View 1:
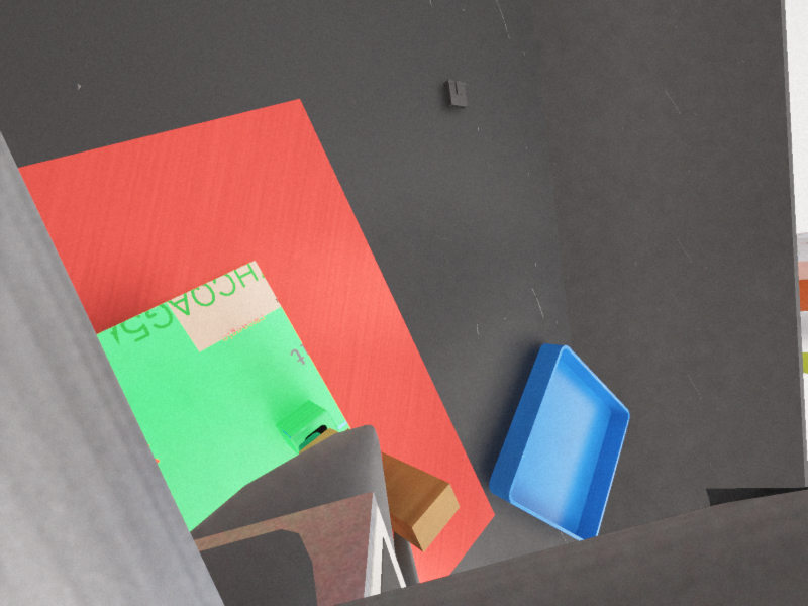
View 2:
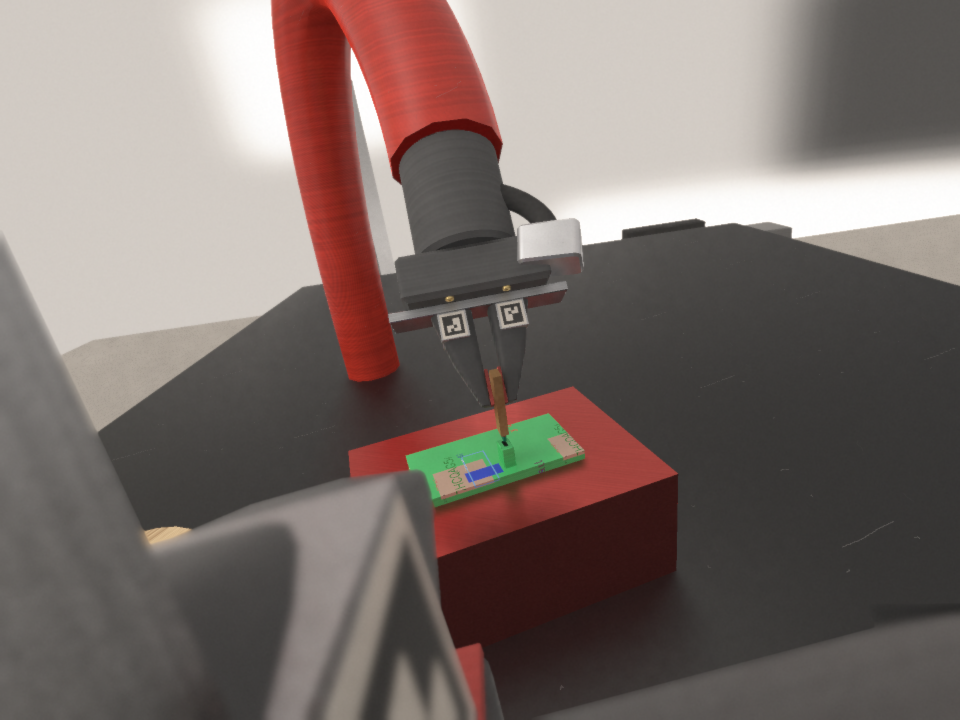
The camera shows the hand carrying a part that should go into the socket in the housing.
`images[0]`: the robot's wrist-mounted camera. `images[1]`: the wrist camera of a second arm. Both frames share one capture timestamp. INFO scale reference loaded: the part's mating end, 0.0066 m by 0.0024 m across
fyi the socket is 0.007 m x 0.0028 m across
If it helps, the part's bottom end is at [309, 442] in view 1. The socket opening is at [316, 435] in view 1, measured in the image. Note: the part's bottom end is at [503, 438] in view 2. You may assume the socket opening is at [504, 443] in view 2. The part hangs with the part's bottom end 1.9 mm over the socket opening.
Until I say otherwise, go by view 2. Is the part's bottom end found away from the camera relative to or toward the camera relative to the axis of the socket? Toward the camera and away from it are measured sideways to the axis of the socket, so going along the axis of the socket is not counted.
away
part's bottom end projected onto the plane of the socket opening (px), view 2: [504, 441]
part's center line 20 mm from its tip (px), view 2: [500, 412]
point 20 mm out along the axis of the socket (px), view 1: [350, 460]
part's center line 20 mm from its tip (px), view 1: [349, 465]
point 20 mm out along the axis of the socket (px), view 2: [500, 415]

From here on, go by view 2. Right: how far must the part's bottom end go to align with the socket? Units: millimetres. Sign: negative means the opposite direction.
+0.1
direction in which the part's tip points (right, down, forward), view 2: [0.13, 0.87, 0.47]

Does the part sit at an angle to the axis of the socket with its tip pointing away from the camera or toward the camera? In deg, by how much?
away, 5°

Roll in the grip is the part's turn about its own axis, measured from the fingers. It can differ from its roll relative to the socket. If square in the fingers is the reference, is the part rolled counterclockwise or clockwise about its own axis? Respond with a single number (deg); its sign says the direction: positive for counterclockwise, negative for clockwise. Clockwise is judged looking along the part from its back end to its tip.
+6
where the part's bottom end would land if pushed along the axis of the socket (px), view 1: [306, 440]

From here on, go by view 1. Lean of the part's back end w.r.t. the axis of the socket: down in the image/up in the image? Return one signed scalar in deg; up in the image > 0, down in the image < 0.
+2

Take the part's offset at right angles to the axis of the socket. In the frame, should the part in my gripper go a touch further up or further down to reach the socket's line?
up

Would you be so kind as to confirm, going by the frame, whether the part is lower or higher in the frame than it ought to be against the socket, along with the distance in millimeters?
Lower, 0.8 mm
